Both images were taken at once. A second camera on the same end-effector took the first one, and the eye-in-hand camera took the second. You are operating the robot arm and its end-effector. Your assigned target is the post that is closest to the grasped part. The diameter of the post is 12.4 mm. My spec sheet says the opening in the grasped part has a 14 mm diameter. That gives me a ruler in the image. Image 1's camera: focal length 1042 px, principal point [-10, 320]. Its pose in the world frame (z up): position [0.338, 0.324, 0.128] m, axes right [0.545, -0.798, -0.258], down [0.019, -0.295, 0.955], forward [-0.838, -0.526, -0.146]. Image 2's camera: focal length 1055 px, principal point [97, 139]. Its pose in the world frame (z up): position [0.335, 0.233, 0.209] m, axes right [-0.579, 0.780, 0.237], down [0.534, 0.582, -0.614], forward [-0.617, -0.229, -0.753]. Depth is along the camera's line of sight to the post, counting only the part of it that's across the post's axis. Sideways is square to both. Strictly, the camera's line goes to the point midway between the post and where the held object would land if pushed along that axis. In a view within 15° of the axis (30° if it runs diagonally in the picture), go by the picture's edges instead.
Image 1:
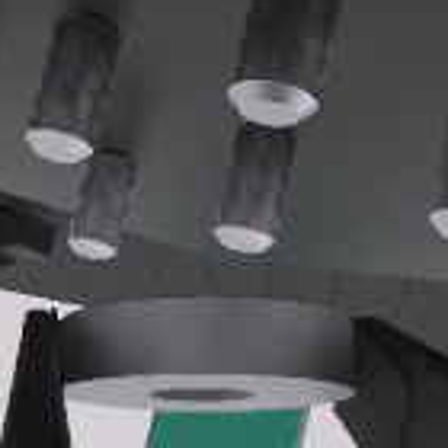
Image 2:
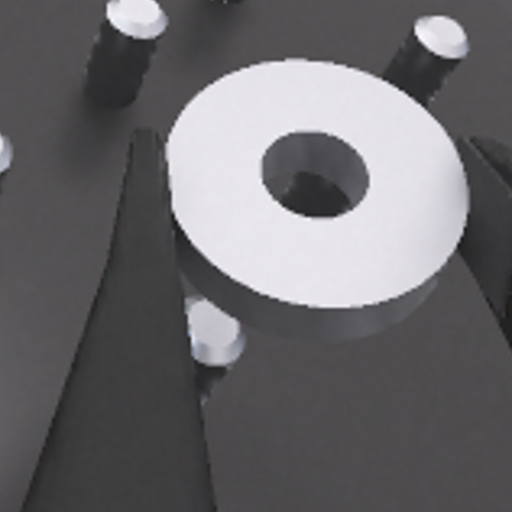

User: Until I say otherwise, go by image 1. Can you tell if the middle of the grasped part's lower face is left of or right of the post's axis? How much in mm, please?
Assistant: 2 mm left
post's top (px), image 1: [268, 113]
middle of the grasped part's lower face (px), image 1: [200, 325]
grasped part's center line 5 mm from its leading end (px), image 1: [200, 362]
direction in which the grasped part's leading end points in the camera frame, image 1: [0.03, -0.98, 0.19]
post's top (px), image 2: [212, 323]
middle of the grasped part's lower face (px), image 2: [303, 213]
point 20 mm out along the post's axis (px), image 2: [257, 256]
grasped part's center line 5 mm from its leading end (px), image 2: [309, 192]
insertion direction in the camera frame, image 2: [-0.24, 0.61, 0.75]
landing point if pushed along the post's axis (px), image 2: [227, 324]
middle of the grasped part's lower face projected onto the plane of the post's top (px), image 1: [251, 109]
